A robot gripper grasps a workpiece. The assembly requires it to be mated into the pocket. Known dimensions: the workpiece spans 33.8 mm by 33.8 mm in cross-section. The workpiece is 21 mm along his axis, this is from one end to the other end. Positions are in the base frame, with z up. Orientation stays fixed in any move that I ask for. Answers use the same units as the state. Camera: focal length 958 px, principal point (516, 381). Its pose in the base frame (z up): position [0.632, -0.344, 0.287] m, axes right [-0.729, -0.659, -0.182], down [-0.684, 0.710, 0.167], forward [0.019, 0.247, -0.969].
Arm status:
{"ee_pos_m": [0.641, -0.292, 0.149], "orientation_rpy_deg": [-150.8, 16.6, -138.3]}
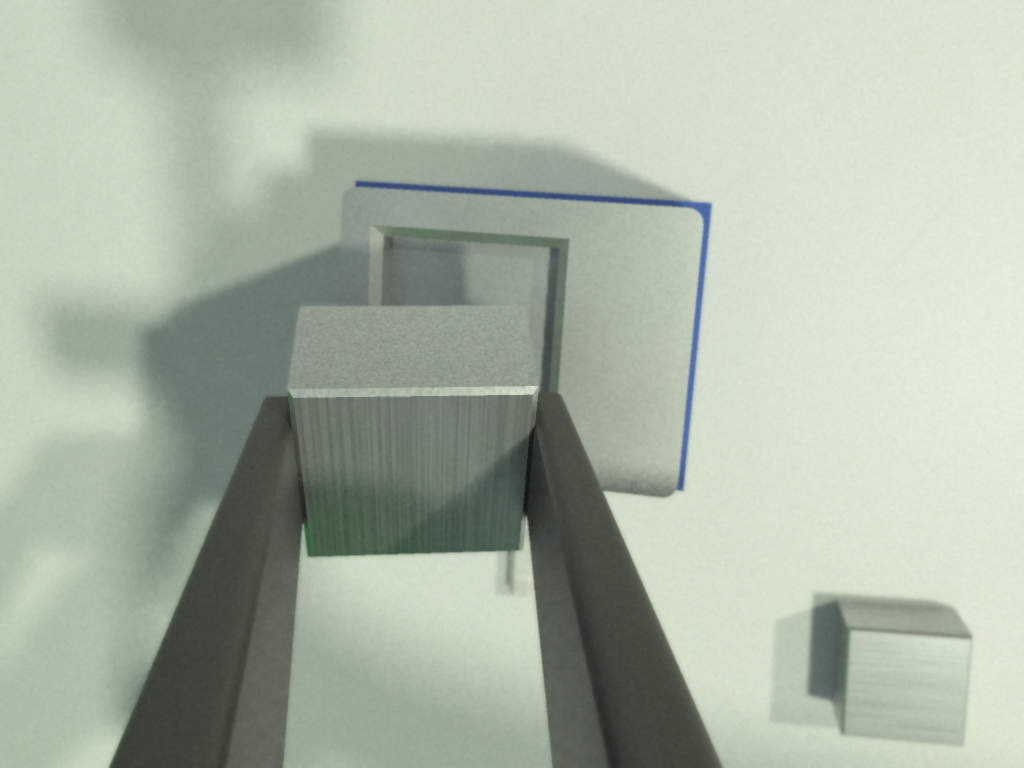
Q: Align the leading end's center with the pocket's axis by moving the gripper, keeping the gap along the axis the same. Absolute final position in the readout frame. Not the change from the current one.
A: [0.644, -0.296, 0.149]
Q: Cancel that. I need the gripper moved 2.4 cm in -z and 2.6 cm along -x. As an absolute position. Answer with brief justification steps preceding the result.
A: Now at [0.641, -0.292, 0.149]
Move by [-0.026, 0.000, -0.024]
x: 0.641 - 0.026 = 0.615
y: -0.292 + 0.000 = -0.292
z: 0.149 - 0.024 = 0.125
=> [0.615, -0.292, 0.125]
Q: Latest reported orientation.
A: [-150.8, 16.6, -138.3]
